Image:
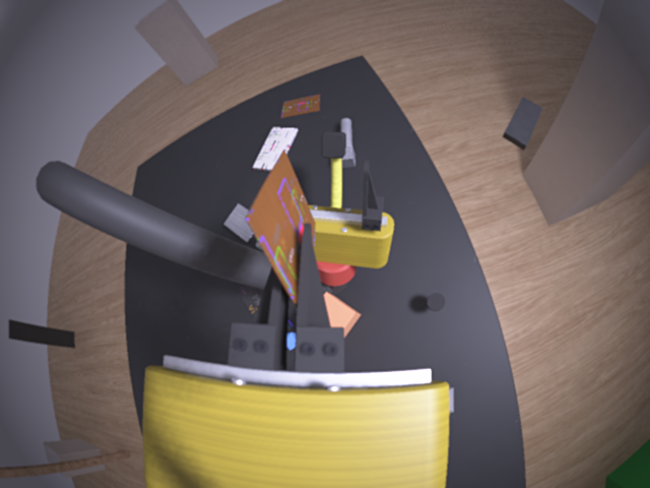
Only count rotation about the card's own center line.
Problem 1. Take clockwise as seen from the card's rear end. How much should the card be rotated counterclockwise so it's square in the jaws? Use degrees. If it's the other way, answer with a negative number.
-19
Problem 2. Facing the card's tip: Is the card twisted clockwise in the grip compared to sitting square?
yes
